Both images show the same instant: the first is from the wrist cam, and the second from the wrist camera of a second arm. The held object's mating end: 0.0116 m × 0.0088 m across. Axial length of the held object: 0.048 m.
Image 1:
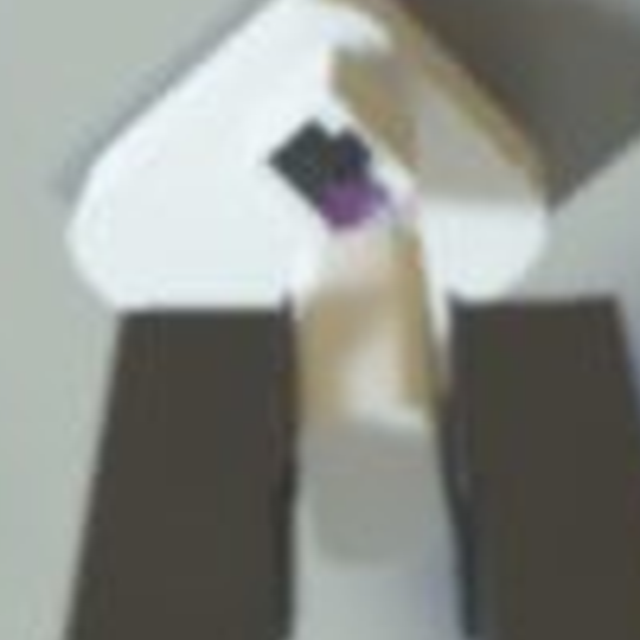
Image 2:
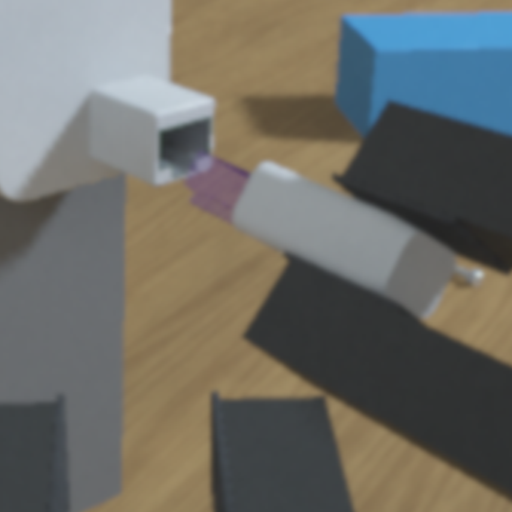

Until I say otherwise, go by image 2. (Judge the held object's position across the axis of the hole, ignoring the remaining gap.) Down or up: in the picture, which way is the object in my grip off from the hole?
down
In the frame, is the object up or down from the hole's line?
It's down from the line in the frame.
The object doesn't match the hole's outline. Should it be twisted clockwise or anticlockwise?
anticlockwise
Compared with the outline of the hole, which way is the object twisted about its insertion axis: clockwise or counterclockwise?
It's twisted clockwise.
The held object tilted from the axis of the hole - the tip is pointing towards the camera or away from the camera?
away
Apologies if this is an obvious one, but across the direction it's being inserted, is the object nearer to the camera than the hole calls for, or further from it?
nearer
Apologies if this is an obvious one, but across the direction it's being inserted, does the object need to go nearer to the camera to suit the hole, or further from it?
further
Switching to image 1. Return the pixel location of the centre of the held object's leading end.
[367, 231]
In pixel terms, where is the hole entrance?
[327, 177]
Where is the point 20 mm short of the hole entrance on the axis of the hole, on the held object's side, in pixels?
[319, 251]
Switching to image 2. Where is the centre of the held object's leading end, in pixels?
[210, 178]
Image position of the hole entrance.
[185, 142]
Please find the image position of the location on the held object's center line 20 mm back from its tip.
[289, 215]
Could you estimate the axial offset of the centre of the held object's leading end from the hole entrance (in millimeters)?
11.4
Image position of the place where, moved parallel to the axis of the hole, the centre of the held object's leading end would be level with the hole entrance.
[167, 160]
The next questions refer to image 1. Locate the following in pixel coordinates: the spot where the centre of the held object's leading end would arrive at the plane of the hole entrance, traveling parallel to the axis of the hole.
[369, 191]
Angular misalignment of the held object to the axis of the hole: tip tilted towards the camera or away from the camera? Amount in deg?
2 degrees towards
